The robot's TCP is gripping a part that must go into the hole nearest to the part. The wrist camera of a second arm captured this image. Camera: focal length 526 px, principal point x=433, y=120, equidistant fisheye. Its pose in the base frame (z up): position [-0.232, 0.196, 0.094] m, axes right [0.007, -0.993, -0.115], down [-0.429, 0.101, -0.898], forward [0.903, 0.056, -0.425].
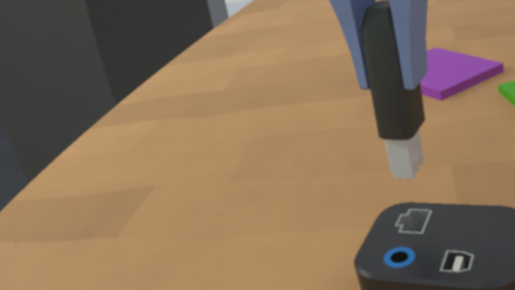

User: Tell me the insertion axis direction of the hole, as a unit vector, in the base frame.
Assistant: [0.00, 0.00, -1.00]
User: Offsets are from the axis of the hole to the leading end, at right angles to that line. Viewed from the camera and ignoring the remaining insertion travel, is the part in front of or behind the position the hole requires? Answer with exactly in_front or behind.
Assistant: behind
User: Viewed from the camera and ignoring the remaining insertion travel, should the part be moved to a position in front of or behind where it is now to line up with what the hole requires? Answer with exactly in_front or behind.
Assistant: in_front
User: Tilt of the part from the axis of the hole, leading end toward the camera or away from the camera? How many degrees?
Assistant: 0°
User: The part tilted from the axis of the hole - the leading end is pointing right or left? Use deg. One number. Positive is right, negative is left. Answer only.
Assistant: 0
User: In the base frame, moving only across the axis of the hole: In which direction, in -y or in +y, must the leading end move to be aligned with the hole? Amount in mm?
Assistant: 0.3 mm +y
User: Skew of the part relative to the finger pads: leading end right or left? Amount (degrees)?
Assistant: 0°
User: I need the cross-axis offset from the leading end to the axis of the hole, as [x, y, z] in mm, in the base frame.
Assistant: [-2.1, 0.3, 0.0]
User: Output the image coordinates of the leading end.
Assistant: x=409, y=170
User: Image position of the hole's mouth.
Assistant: x=415, y=220
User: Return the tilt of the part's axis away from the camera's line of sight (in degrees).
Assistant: 60
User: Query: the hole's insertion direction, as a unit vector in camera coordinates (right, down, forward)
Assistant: [0.12, 0.90, 0.42]
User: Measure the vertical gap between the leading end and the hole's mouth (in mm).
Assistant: 19.0
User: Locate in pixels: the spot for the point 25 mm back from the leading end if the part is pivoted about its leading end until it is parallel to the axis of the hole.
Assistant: x=397, y=99
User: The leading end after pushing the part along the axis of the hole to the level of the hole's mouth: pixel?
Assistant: x=416, y=217
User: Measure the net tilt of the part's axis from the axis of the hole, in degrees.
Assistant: 0
